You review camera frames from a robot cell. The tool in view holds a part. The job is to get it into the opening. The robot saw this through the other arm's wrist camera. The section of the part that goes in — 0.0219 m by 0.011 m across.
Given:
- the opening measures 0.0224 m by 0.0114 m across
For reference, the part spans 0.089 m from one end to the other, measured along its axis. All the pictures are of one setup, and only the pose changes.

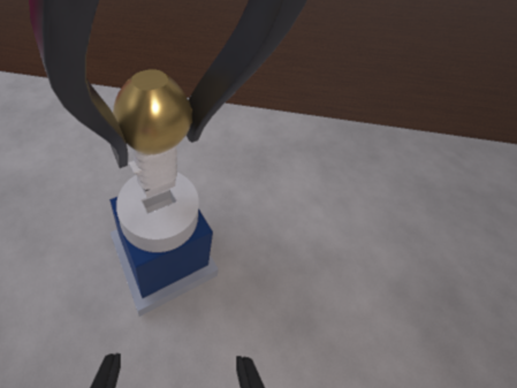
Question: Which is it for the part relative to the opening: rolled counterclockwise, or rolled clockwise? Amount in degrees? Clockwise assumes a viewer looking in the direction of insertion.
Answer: 0°

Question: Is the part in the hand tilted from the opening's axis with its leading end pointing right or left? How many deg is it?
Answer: 0°

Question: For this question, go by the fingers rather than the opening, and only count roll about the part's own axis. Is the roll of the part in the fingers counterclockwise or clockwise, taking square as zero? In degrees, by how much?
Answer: 0°
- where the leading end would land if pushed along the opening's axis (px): x=159, y=200

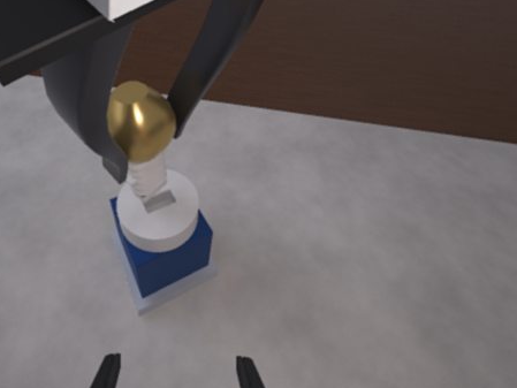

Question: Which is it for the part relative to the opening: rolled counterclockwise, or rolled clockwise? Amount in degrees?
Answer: counterclockwise, 20°

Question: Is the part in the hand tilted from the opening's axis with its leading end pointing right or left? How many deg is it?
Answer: right, 3°

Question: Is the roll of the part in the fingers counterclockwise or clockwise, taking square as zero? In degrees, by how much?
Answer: 0°
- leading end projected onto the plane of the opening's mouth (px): x=151, y=198

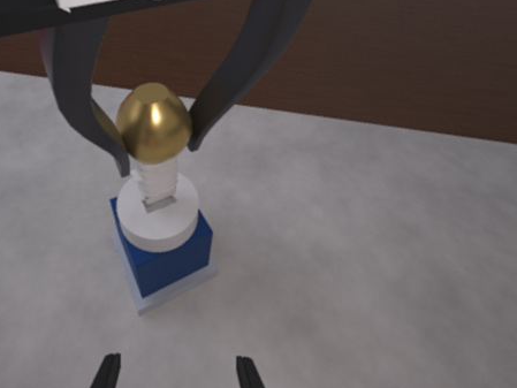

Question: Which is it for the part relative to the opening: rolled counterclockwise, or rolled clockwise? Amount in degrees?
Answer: 0°

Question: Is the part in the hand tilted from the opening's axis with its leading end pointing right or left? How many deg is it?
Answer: 0°

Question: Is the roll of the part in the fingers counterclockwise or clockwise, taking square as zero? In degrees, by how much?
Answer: 0°
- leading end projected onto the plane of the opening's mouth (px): x=159, y=200

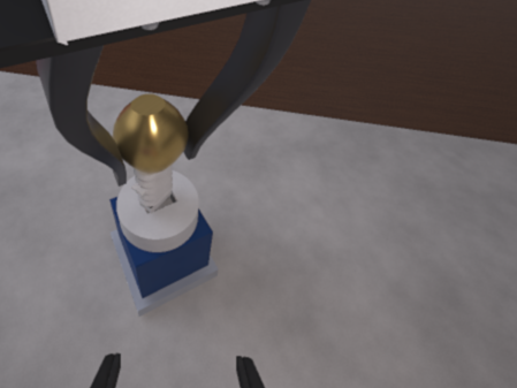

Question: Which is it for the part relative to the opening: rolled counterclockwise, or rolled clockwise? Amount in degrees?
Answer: counterclockwise, 24°

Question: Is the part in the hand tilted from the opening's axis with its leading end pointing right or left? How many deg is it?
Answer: 0°

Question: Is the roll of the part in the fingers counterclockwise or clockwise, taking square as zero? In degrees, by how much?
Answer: counterclockwise, 24°
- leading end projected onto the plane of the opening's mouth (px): x=156, y=201

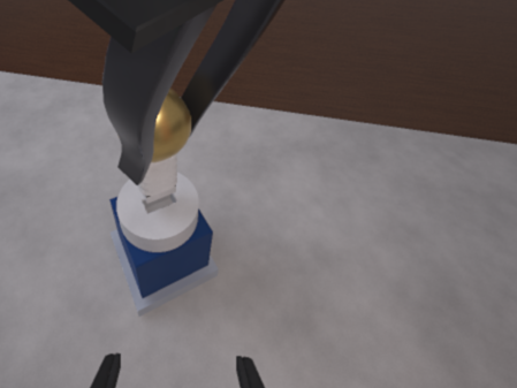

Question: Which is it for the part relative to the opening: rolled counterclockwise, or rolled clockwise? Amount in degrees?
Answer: 0°

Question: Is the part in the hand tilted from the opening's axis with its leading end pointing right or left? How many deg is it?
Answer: 0°

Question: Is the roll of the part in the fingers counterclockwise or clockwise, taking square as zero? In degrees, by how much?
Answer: clockwise, 26°
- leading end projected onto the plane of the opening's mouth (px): x=159, y=200

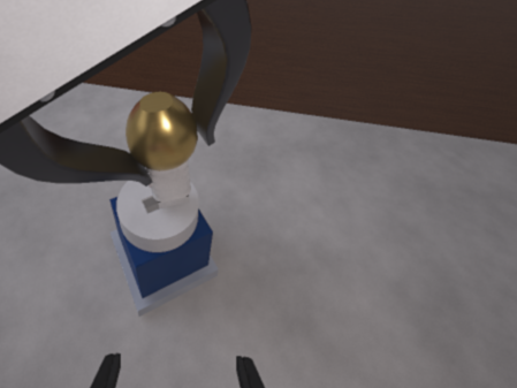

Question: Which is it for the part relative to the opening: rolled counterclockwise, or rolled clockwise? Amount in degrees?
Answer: clockwise, 16°

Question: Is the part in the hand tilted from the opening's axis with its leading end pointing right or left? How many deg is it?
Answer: right, 5°

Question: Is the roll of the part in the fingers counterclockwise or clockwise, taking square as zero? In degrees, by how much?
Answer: clockwise, 14°
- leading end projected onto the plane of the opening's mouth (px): x=173, y=201

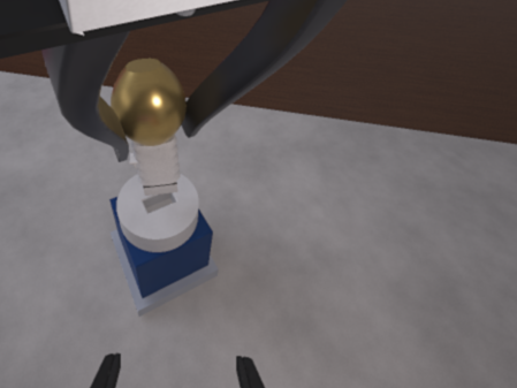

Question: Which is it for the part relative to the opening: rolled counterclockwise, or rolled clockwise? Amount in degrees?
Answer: clockwise, 21°

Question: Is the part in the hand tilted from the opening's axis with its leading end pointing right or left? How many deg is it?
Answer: right, 3°

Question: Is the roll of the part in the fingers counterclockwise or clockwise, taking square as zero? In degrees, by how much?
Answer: clockwise, 21°
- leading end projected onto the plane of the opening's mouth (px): x=162, y=206

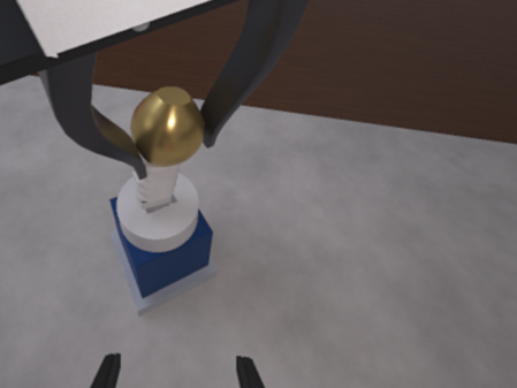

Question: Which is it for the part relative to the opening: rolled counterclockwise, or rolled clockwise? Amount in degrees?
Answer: clockwise, 1°

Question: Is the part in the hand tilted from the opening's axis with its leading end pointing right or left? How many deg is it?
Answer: left, 11°

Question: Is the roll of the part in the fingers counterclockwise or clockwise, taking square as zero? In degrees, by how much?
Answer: clockwise, 1°
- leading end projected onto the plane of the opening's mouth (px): x=153, y=204
